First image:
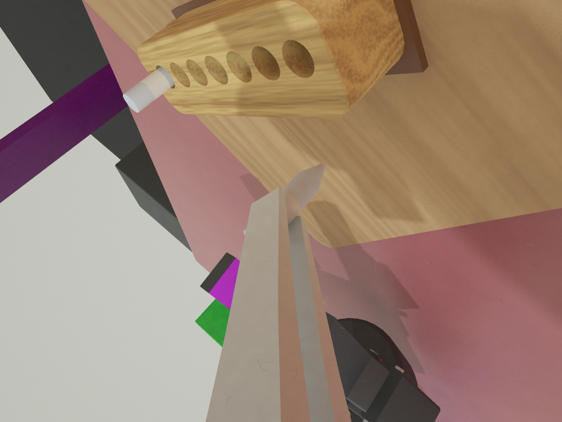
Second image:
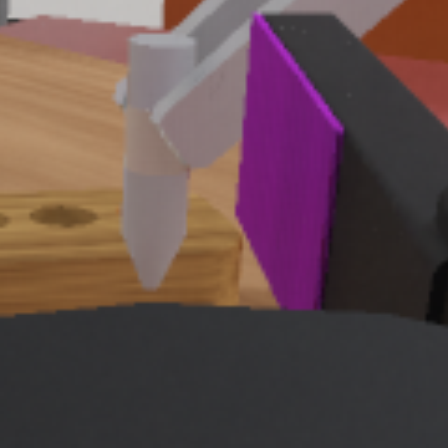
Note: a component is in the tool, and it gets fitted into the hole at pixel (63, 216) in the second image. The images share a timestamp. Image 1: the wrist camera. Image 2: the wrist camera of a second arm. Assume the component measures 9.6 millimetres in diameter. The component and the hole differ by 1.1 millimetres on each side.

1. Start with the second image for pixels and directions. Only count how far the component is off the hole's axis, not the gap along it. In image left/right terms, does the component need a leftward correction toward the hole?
Yes
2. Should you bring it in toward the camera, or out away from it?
Out away from it
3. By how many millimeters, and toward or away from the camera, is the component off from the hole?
37.6 mm toward the camera.
